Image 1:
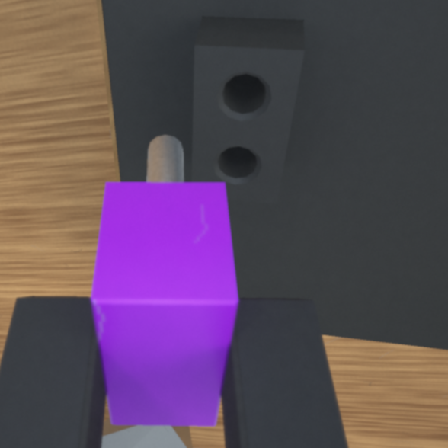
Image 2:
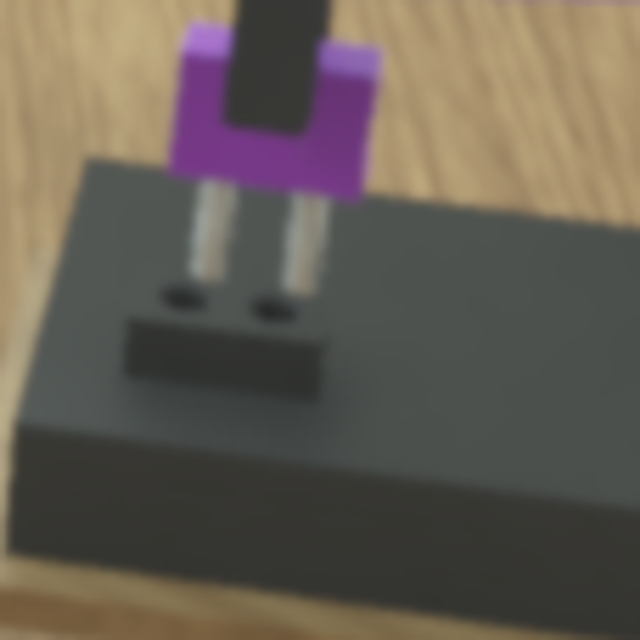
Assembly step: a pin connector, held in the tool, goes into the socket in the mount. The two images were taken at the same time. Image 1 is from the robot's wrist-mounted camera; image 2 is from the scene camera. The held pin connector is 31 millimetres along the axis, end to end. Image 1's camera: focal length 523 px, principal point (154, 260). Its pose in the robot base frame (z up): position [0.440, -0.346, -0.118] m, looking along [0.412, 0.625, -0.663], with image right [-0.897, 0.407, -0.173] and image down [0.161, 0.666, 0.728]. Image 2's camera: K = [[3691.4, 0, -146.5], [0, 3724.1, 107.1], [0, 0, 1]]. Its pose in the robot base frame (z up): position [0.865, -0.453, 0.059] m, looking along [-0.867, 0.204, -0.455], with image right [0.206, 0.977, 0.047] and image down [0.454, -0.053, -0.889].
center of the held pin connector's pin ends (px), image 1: (165, 183)
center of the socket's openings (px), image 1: (240, 133)
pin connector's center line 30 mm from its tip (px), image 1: (163, 362)
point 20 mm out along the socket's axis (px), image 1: (230, 223)
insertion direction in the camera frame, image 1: [0.17, -0.73, 0.66]
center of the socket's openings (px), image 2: (231, 303)
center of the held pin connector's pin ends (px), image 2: (254, 280)
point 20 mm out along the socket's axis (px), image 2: (245, 170)
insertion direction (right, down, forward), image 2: [-0.05, 0.89, 0.45]
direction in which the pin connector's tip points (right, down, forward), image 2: [-0.08, 0.95, 0.31]
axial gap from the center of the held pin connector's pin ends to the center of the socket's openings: 10 mm
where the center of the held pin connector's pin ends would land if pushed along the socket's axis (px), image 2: (247, 343)
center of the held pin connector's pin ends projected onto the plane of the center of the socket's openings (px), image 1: (174, 145)

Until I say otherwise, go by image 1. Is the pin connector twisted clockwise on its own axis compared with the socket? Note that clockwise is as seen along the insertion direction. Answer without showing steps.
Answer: yes

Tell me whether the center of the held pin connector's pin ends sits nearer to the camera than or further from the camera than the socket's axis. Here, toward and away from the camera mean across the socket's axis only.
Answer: further

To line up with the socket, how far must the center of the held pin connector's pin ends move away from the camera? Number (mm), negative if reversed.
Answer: -4

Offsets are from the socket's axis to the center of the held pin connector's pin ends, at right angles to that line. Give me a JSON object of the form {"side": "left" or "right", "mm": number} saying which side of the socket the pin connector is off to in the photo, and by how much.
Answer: {"side": "left", "mm": 10}

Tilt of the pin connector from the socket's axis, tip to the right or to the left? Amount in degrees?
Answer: left, 9°

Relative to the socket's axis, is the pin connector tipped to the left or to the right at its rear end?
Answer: right

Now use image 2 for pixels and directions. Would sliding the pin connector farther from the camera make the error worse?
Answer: No

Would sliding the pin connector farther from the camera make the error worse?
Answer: No
